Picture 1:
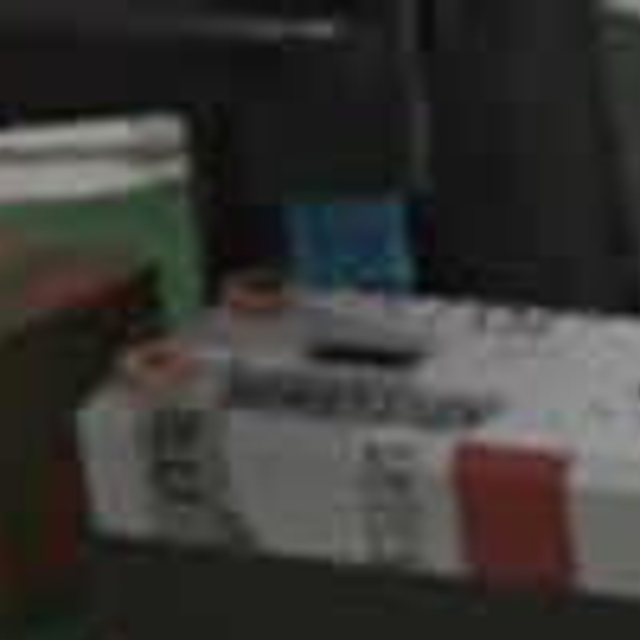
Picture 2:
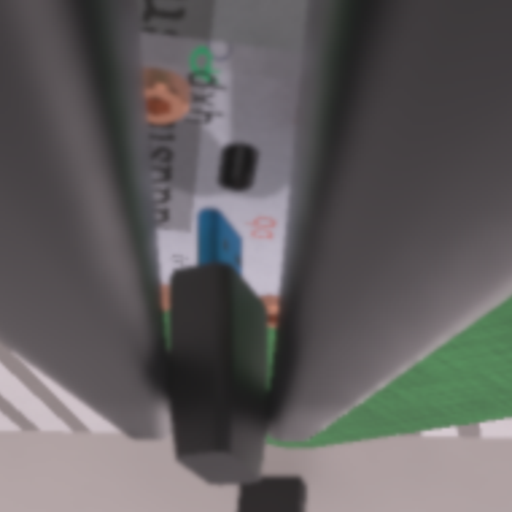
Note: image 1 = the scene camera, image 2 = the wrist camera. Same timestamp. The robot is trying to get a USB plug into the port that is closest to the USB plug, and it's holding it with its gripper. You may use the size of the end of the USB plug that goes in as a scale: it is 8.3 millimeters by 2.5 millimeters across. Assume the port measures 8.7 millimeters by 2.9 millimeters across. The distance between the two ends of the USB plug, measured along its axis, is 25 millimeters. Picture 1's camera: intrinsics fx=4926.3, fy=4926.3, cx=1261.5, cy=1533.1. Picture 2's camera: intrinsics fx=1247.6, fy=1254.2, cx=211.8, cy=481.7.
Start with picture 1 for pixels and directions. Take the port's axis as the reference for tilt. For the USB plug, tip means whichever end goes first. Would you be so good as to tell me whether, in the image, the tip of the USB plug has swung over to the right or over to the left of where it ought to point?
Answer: It has swung 2° over to the left.
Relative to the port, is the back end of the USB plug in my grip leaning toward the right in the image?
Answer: Yes
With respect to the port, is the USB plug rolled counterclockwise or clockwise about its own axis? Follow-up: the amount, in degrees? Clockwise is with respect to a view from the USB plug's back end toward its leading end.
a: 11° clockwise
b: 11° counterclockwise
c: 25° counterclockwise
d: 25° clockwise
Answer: c
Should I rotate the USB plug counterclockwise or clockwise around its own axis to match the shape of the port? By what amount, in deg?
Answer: 25° clockwise
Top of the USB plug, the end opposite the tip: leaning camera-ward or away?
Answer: Away
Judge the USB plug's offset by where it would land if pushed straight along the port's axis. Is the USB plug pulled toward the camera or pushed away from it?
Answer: pulled
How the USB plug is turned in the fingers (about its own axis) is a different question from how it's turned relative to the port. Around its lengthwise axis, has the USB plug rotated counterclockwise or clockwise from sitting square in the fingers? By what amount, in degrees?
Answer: 21° counterclockwise
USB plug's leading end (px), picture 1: [353, 284]
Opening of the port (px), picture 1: [361, 356]
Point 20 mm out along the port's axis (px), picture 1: [321, 92]
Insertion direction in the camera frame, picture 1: [0.04, 0.81, 0.58]
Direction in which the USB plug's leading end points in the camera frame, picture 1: [0.01, 0.86, 0.51]
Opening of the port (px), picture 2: [237, 167]
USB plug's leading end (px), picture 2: [220, 224]
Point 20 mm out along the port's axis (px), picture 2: [218, 352]
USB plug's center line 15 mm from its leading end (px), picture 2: [219, 365]
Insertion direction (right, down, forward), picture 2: [0.10, -0.96, 0.28]
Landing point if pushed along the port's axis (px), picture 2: [226, 170]
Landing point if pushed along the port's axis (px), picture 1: [365, 363]
